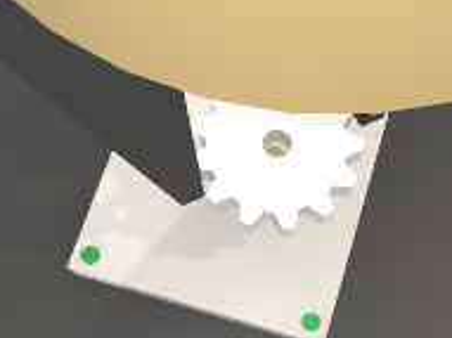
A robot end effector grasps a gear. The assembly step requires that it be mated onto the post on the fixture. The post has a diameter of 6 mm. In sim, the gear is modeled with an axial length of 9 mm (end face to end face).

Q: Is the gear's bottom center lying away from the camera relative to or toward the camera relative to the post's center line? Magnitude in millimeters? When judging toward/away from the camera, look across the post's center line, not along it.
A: toward, 0.7 mm

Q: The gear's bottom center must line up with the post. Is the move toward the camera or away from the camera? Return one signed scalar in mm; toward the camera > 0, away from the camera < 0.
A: -0.7
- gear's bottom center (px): (275,155)
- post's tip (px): (275,156)
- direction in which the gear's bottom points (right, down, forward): [-0.07, 0.25, 0.97]
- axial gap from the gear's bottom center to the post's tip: 3.2 mm
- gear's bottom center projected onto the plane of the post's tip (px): (275,159)
